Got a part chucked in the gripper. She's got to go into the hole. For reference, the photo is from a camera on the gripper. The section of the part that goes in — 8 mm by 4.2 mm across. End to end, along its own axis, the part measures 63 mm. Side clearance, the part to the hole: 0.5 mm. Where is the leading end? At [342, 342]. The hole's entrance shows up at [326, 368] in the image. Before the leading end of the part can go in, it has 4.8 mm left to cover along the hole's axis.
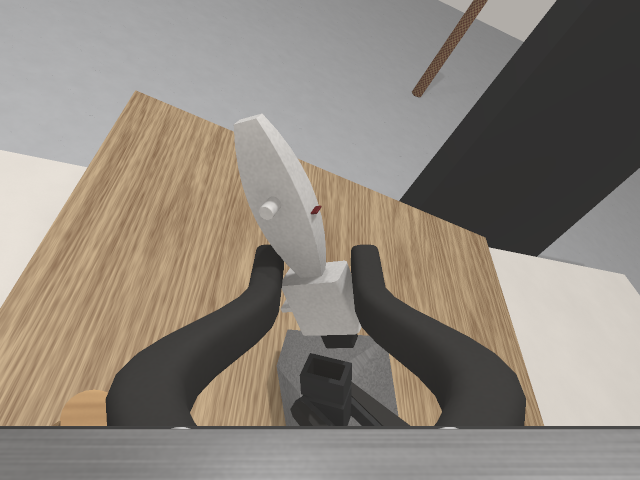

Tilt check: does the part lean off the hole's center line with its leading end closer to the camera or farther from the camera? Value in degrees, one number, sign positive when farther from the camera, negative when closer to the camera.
-6
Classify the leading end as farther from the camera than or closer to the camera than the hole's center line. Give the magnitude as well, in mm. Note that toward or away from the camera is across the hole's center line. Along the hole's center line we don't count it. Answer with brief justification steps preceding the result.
Leading end at [342, 342], hole at [326, 368]
Gap along the axis ≈ 4.8 mm
Pushed straight in, it lands at [342, 355]
Its miss has a component of 13.5 px farther from the camera
Scale that way ≈ 2.9 px/mm
Offset = 13.5 / 2.9 = 4.7 mm
Answer: farther, 4.7 mm
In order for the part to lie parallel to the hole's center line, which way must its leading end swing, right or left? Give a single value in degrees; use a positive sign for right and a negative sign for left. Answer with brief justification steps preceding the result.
Leading end at [342, 342]
50 mm back along its center line: [270, 173]
If it were straight, that would be at [342, 171]
The difference has a component of 73.5 px left
At about 4.69 px/mm, that's 73.5 / 4.69 = 15.7 mm
Its back end leans asin(15.7 / 50) = 18° that way, so its leading end points right
Answer: -18
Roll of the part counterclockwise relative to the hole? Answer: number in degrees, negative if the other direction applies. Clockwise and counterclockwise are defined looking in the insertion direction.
-1
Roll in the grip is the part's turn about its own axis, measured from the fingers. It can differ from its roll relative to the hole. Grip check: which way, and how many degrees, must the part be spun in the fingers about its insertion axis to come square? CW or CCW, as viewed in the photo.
CCW 21°
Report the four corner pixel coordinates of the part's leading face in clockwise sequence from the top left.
[331, 337], [357, 337], [353, 348], [327, 348]
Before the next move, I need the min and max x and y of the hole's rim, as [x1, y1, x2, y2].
[306, 357, 345, 380]
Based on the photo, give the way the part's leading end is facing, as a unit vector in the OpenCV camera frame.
[0.33, 0.83, 0.44]
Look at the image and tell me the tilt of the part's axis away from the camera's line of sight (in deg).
52 degrees
